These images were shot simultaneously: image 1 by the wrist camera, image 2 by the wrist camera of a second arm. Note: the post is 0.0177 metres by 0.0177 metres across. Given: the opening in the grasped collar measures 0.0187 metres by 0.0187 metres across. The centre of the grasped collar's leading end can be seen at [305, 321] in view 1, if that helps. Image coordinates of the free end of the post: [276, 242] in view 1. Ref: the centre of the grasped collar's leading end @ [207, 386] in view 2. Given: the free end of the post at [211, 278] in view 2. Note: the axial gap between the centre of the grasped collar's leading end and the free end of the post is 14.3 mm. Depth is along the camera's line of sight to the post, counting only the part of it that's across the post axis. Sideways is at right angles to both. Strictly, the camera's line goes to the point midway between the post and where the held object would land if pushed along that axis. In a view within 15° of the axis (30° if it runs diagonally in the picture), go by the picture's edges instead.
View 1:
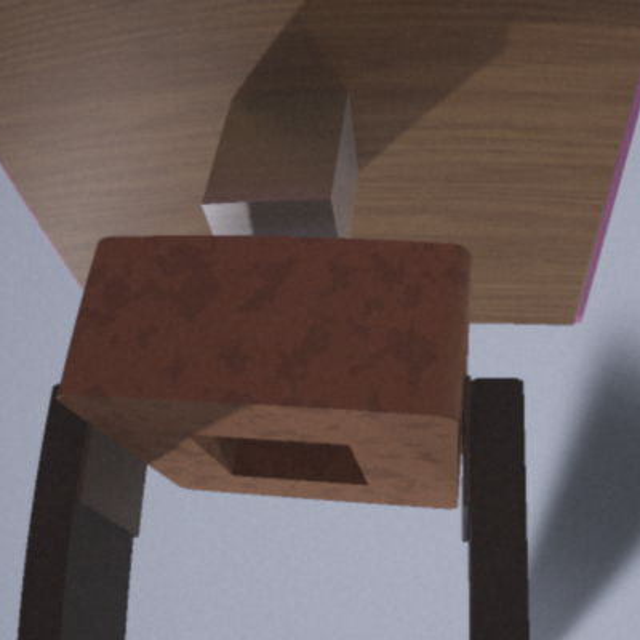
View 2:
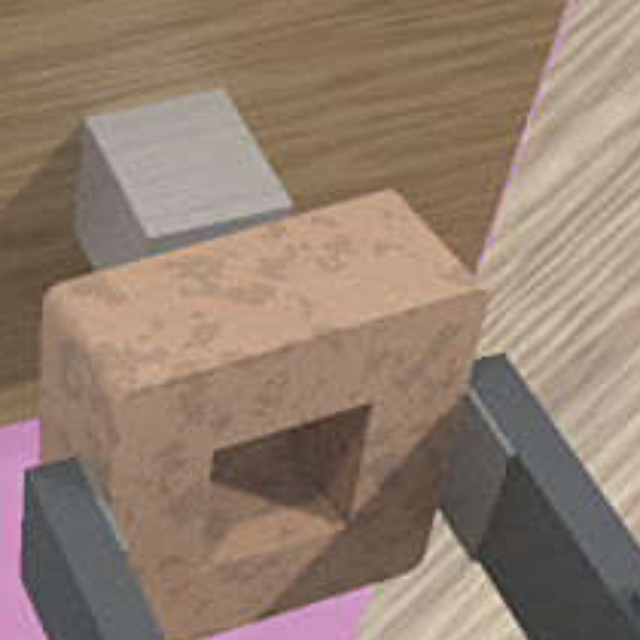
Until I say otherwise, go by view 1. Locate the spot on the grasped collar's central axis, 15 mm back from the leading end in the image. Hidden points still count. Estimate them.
[287, 433]

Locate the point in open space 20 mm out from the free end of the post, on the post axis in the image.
[257, 366]

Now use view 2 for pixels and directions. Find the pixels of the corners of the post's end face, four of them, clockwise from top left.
[149, 238], [293, 205], [268, 316], [133, 348]

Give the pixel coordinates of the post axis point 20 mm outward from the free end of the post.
[277, 399]

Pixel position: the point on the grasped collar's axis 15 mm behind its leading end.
[268, 469]

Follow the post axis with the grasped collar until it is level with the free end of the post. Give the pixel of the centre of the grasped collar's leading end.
[161, 299]

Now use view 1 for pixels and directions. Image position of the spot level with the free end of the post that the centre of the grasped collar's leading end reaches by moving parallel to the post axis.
[317, 233]

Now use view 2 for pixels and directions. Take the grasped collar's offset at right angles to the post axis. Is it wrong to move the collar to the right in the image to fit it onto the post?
No

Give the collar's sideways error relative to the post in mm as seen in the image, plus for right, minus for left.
-6.1 mm

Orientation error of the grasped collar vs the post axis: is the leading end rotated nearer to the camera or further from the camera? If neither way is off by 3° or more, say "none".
Further

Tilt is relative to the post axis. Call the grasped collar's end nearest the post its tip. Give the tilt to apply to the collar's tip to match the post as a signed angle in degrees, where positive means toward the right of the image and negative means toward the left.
+6°

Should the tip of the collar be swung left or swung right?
It should be swung right.

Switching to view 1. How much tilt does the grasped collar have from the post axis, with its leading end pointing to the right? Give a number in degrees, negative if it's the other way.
2

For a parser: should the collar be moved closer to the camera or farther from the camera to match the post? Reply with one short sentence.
It should be moved farther from the camera.

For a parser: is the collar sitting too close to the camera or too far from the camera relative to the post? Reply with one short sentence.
It is too close to the camera.
